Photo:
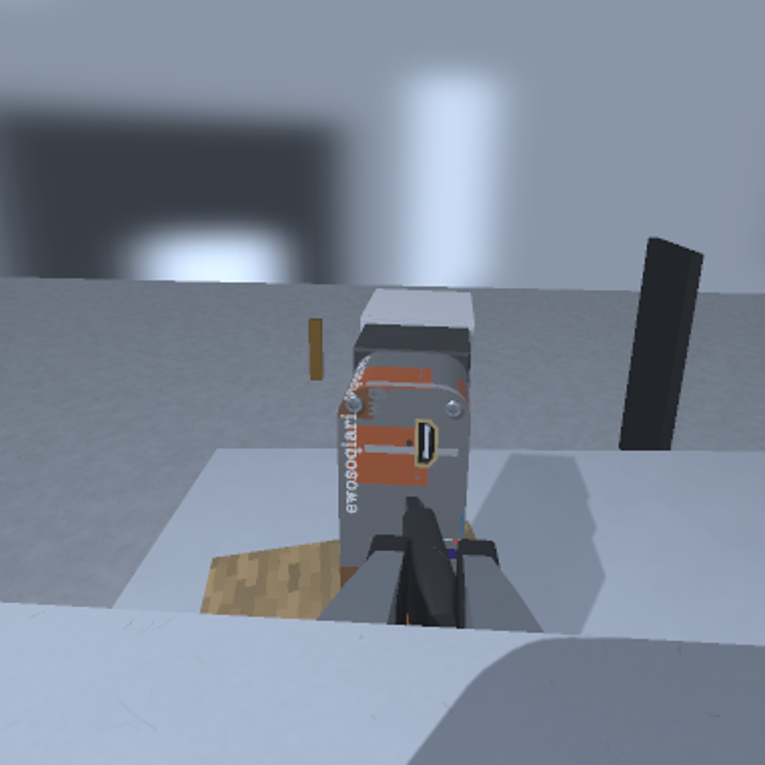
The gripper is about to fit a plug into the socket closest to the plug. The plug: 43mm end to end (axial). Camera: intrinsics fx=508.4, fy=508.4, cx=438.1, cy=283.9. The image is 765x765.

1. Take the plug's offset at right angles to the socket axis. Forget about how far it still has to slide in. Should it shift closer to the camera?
Yes
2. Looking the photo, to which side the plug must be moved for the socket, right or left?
Right
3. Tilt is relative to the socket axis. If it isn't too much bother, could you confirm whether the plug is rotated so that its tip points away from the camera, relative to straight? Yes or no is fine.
Yes
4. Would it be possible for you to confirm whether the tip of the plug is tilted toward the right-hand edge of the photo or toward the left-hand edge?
It is tilted toward the left-hand edge.
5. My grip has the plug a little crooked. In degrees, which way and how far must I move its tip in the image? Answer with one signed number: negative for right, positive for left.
-8.7°
